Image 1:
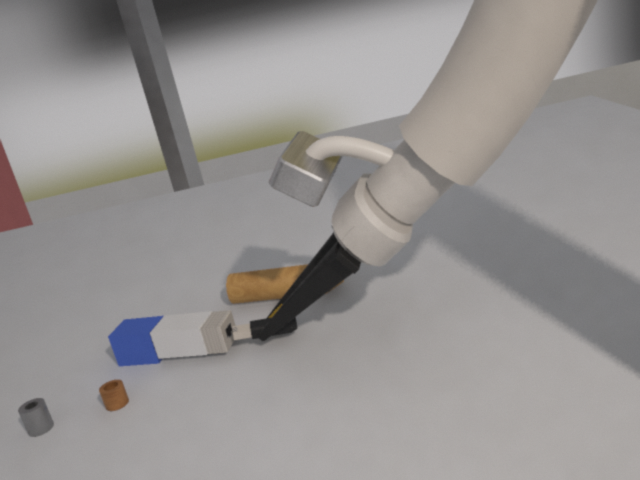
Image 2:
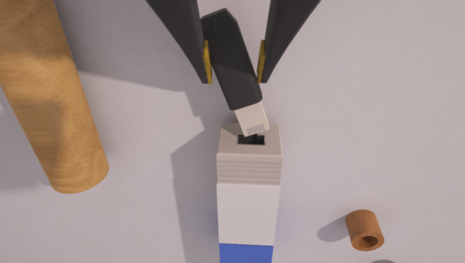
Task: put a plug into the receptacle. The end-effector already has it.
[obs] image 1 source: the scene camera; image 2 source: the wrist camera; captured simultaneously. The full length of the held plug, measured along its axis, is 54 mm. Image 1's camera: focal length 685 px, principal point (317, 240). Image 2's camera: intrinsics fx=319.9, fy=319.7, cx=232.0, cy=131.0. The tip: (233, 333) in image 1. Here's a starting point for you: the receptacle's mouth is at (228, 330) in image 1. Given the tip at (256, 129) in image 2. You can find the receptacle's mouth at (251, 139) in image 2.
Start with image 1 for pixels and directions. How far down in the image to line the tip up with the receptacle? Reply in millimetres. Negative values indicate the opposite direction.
-2.9
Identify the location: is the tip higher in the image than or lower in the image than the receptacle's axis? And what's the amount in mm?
lower, 2.9 mm
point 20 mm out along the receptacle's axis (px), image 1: (251, 328)
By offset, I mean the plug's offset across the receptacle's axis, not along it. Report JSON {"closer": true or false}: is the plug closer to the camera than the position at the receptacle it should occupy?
{"closer": true}
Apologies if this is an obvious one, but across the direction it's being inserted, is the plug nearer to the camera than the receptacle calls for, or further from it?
nearer
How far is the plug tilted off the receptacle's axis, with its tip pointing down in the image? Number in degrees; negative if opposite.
5
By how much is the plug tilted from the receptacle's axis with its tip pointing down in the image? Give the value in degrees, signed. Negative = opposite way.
5
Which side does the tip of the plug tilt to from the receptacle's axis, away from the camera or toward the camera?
toward
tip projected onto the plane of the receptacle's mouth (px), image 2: (256, 137)
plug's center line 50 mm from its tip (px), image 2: (216, 23)
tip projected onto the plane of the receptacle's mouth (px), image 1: (228, 333)
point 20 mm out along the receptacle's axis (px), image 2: (252, 102)
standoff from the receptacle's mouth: 4.2 mm
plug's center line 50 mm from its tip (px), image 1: (292, 323)
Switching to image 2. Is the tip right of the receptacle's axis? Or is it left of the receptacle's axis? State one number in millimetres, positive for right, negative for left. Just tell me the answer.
2.4
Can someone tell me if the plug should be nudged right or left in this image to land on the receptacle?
It should be nudged left.
